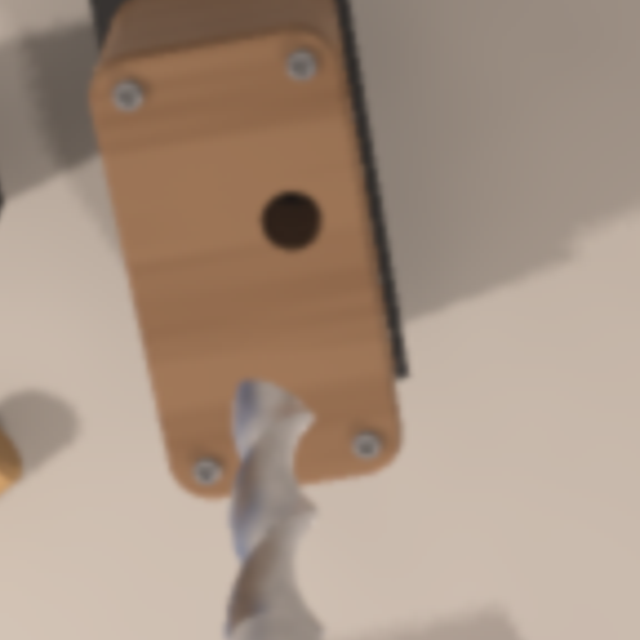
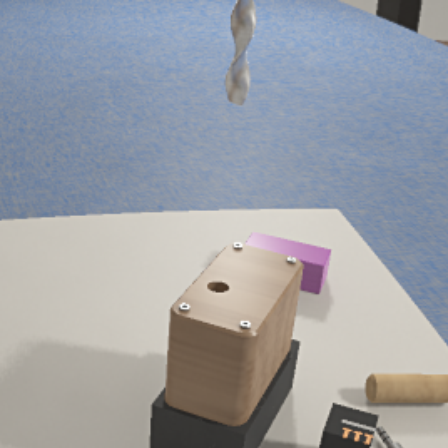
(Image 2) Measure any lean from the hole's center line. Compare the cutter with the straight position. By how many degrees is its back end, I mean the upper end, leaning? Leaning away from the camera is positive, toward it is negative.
+2°
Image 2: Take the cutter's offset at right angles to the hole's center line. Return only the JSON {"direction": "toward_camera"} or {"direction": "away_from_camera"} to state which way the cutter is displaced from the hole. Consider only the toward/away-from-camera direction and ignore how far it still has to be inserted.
{"direction": "toward_camera"}
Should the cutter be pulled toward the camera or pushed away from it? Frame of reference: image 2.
pushed
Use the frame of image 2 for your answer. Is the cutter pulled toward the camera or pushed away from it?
pulled
